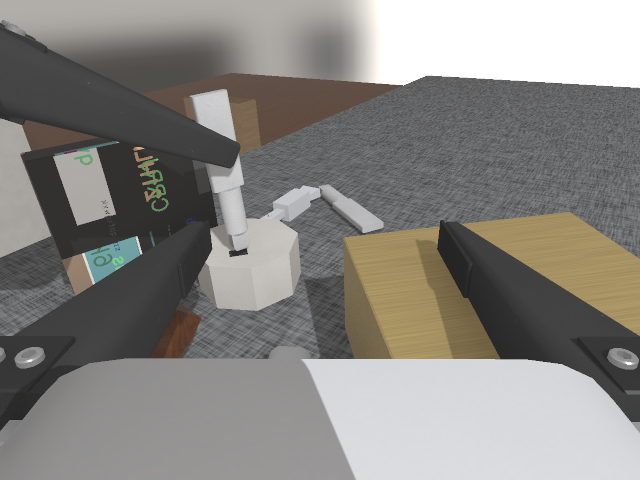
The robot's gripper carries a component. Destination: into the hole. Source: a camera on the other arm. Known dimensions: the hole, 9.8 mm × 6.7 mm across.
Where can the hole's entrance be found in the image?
(238, 252)
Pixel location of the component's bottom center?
(240, 247)
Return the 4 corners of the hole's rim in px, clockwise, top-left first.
(228, 251), (246, 248), (248, 254), (229, 257)
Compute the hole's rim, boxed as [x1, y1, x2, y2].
[228, 248, 248, 257]
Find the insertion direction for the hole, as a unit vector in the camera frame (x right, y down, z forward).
[0.05, 0.87, 0.49]
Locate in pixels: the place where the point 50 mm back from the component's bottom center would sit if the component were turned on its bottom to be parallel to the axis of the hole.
(227, 158)
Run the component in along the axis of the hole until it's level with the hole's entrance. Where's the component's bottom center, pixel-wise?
(241, 252)
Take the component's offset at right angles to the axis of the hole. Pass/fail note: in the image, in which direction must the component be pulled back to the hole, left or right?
Left
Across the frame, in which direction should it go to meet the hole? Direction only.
left
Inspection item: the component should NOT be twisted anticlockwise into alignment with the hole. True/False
True
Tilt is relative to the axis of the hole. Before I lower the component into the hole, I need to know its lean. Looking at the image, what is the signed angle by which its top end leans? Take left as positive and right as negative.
2.8°
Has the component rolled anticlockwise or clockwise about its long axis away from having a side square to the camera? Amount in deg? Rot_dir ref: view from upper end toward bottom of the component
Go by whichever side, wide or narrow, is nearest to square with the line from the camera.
Anticlockwise, 19.2 degrees
